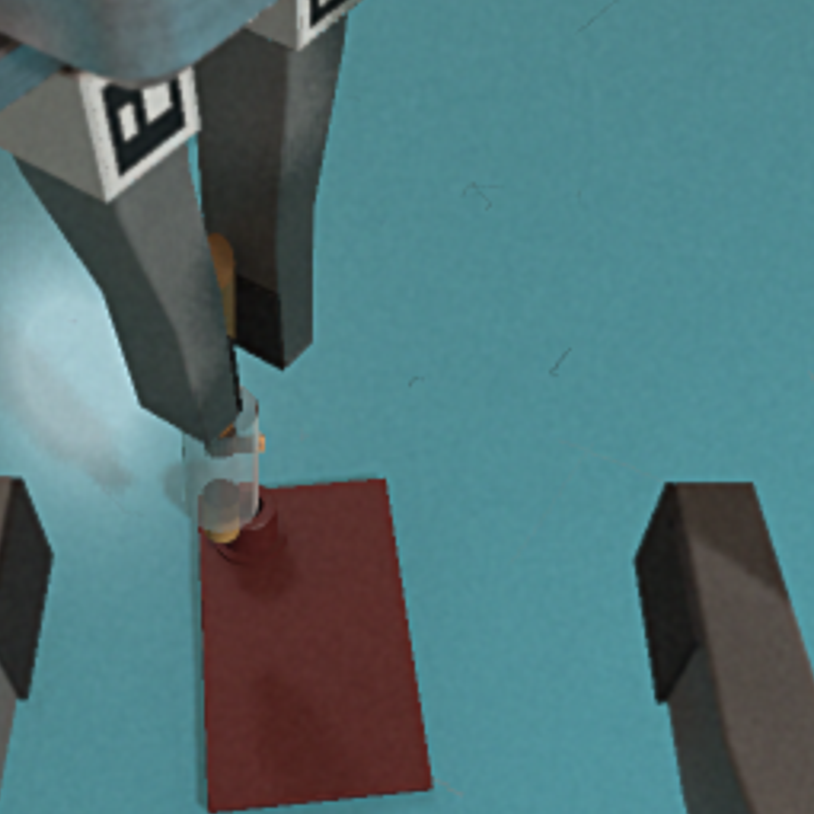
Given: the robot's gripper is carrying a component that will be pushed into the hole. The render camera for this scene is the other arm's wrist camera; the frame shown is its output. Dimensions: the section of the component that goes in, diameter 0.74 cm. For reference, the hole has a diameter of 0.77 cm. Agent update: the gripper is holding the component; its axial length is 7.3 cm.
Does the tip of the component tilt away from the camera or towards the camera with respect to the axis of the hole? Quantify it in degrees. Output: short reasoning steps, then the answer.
Tip at (222, 528)
50 mm back along its center line: (218, 362)
If it were straight, that would be at (193, 367)
The difference has a component of 2.6 px away from the camera
At about 4.26 px/mm, that's 2.6 / 4.26 = 0.6 mm
Its back end leans asin(0.6 / 50) = 1° that way, so its tip points towards the camera
Answer: 1 deg towards

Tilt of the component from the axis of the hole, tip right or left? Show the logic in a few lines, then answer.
Tip at (222, 528)
50 mm back along its center line: (218, 362)
If it were straight, that would be at (193, 367)
The difference has a component of 25.4 px right
At about 5.79 px/mm, that's 25.4 / 5.79 = 4.4 mm
Its back end leans asin(4.4 / 50) = 5° that way, so its tip points left
Answer: Left

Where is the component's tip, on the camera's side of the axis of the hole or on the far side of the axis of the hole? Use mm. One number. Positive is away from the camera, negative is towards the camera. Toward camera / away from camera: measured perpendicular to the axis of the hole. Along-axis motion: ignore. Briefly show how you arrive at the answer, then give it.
Tip at (222, 528), hole at (246, 505)
Gap along the axis ≈ 11.7 mm
Pushed straight in, it lands at (227, 559)
Its miss has a component of 50.5 px towards the camera
Scale that way ≈ 3.75 px/mm
Offset = 50.5 / 3.75 = 13.5 mm
Answer: -13.5

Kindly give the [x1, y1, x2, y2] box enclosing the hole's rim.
[228, 491, 263, 519]

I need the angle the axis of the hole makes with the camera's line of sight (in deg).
36

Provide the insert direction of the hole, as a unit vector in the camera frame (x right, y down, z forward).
[0.00, 0.59, 0.81]

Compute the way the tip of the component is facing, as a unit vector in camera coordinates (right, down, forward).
[-0.08, 0.61, 0.79]

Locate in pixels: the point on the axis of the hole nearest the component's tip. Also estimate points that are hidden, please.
(241, 473)
